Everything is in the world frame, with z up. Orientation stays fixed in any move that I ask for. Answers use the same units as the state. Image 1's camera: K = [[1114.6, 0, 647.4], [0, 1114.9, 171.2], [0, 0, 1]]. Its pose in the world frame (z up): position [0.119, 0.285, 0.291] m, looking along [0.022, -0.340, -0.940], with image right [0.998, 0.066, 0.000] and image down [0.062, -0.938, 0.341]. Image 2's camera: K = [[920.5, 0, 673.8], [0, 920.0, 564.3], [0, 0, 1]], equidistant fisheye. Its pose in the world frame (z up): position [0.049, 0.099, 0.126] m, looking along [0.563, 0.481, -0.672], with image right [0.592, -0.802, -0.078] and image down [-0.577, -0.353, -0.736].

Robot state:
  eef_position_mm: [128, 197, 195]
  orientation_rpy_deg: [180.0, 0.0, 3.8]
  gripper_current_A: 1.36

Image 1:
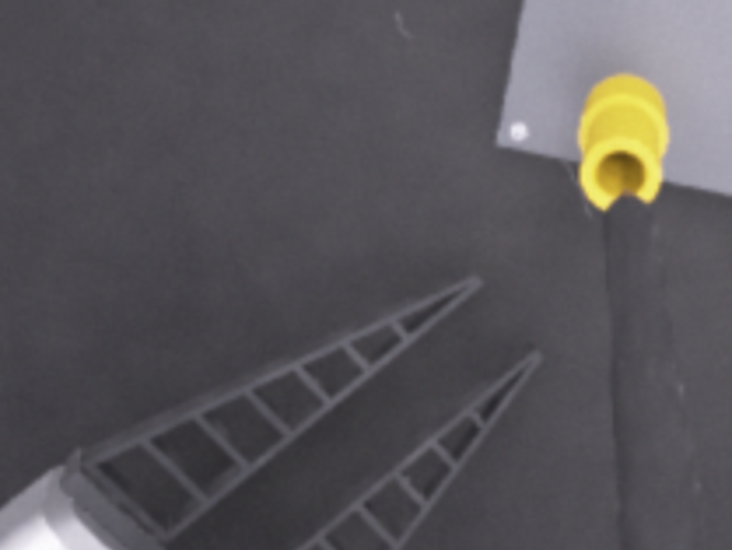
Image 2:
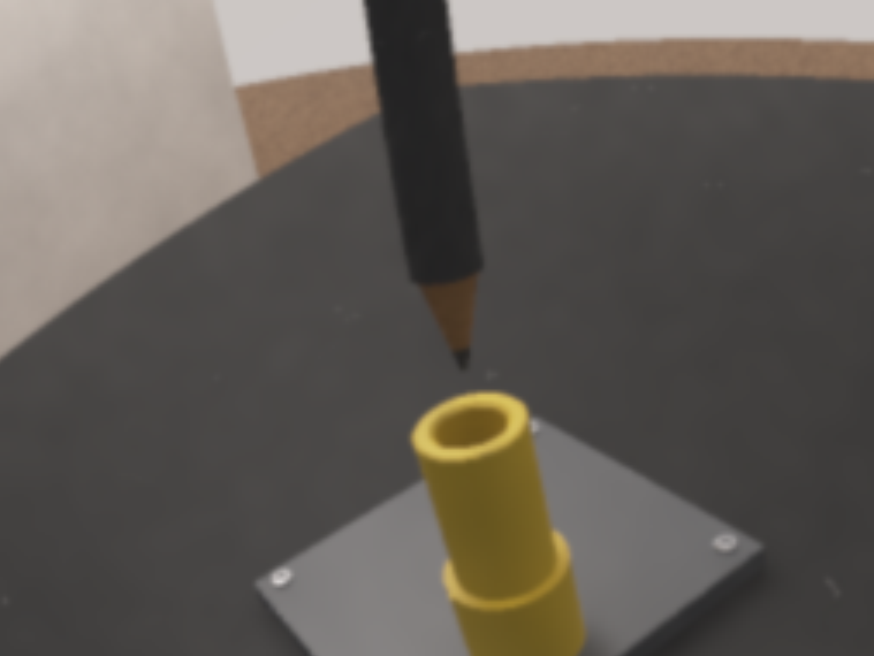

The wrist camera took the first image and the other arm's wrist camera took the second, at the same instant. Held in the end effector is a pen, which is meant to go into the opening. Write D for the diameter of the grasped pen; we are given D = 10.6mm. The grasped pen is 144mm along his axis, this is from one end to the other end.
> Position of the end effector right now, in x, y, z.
[128, 197, 195]
